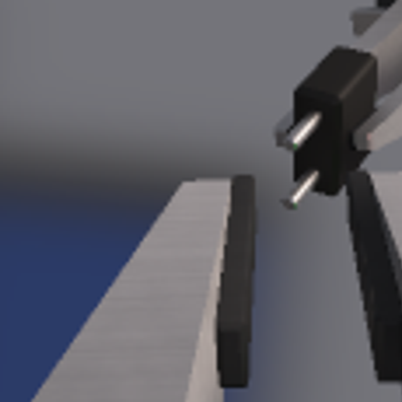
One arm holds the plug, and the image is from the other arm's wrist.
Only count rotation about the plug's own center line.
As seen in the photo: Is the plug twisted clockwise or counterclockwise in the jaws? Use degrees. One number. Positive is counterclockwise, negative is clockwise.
-15
